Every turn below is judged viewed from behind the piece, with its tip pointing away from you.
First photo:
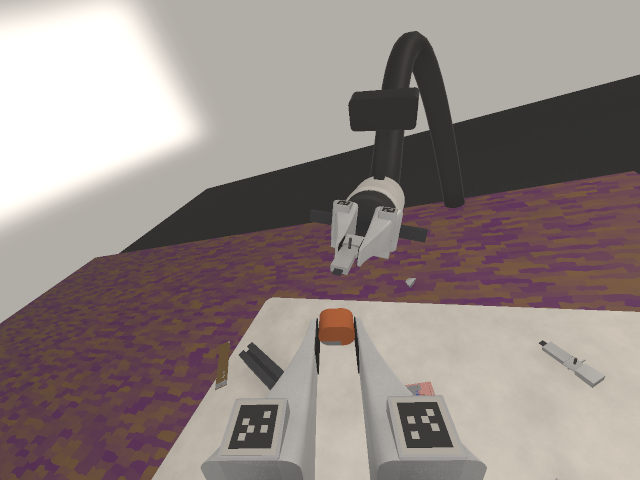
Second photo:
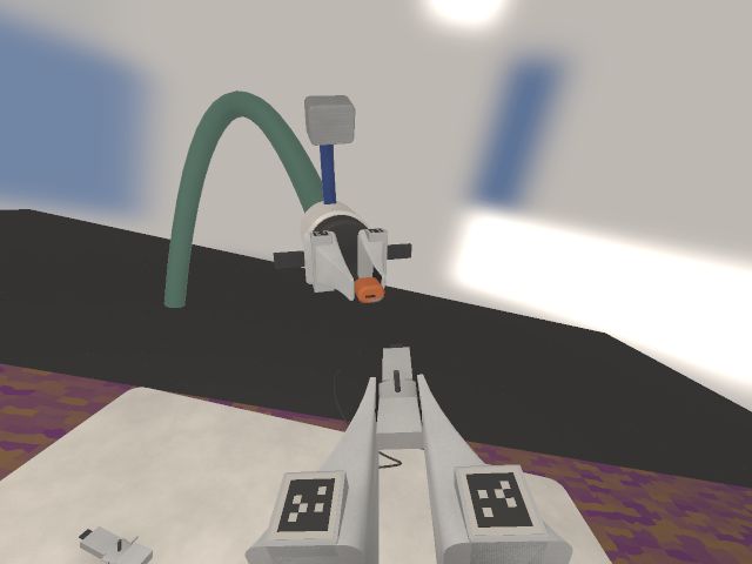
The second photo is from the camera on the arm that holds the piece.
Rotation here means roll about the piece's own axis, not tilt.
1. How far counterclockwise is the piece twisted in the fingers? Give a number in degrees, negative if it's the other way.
0
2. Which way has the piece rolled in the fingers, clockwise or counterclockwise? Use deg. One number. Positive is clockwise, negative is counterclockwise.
0
